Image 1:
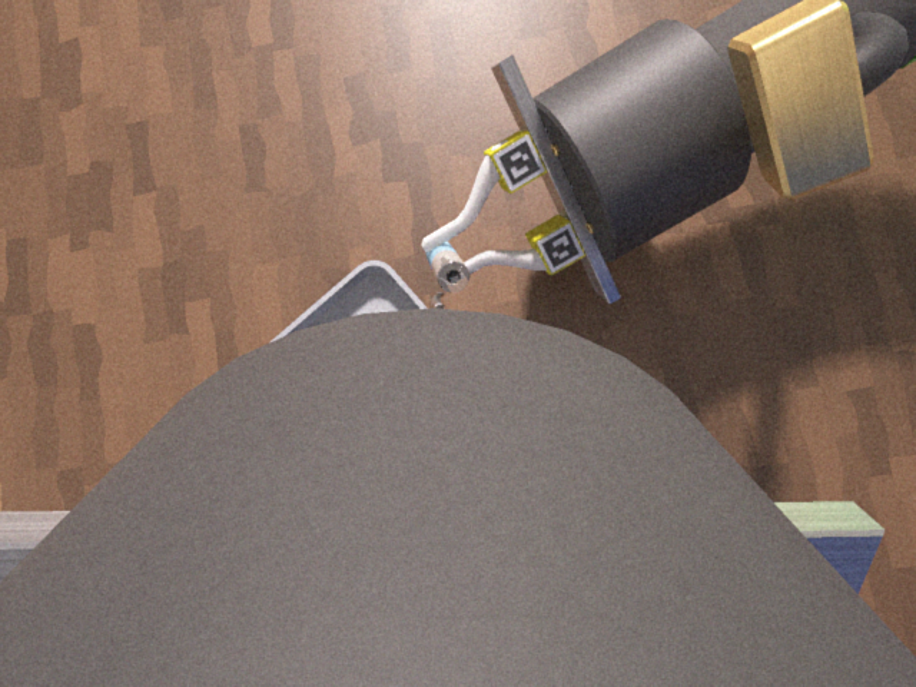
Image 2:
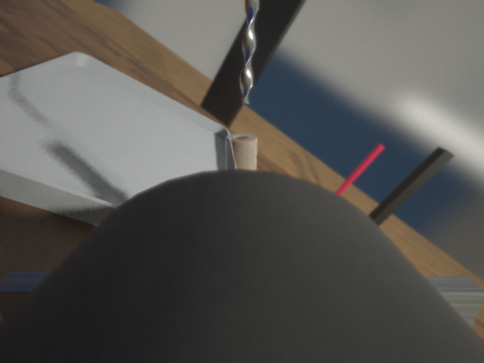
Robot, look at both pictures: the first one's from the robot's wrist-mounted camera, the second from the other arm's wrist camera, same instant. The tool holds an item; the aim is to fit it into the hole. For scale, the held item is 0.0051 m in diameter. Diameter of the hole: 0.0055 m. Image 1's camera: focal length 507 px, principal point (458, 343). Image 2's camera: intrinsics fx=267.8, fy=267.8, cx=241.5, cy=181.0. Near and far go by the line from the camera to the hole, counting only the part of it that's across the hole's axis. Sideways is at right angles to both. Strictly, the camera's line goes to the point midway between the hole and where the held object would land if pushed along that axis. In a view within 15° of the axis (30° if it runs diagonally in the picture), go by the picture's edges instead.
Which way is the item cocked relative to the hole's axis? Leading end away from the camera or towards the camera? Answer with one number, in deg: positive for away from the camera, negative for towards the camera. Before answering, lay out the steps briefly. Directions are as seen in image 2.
Leading end at (244, 103)
30 mm back along its center line: (251, 16)
If it were straight, that would be at (245, 14)
The difference has a component of 1.5 px away from the camera
At about 0.47 px/mm, that's 1.5 / 0.47 = 3.2 mm
Its tail end leans asin(3.2 / 30) = 6° that way, so its leading end points towards the camera
So: -6

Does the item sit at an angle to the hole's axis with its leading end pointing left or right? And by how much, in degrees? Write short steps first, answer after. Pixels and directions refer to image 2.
Leading end at (244, 103)
30 mm back along its center line: (251, 16)
If it were straight, that would be at (245, 14)
The difference has a component of 5.3 px right
At about 2.81 px/mm, that's 5.3 / 2.81 = 1.9 mm
Its tail end leans asin(1.9 / 30) = 4° that way, so its leading end points left
So: 4° left

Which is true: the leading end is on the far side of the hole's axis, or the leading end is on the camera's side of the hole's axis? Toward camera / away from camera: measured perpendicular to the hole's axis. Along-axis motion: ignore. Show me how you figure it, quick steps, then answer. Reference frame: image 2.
Image 2: leading end at (244, 103), hole at (241, 137)
Image 1: leading end at (437, 294), hole at (453, 277)
Let g be the gap along the axis, d the offset away from image 2's camera, and s the offset to the right in image 2
s ≈ 1.2 mm
In image 2 it looks 13.3 mm out along the axis: 0.97 g + 0.25 d = 13.3
In image 1 it looks -8.0 mm across the axis (right is positive): -1.0 d - 0.01 s = -8.0
Solving: g = 11.7 mm, d = 8.0 mm
So: Far side

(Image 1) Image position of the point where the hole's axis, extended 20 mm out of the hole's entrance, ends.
(462, 292)

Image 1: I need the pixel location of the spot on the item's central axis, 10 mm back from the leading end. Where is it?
(437, 303)

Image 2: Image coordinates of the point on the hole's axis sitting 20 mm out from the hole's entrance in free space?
(241, 82)

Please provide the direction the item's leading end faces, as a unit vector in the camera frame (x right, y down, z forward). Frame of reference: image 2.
[-0.07, 0.95, 0.30]

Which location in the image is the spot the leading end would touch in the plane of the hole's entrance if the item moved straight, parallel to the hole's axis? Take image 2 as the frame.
(244, 132)

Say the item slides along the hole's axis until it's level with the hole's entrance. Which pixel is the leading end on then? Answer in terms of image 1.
(433, 285)

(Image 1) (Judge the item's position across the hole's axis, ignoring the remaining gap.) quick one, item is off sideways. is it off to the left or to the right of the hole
to the left

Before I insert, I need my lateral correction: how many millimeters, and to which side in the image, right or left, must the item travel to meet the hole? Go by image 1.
8.1 mm, right

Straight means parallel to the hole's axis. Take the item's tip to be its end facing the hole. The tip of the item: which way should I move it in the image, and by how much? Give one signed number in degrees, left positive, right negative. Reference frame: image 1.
6°

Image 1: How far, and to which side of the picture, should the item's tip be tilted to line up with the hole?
6° to the left
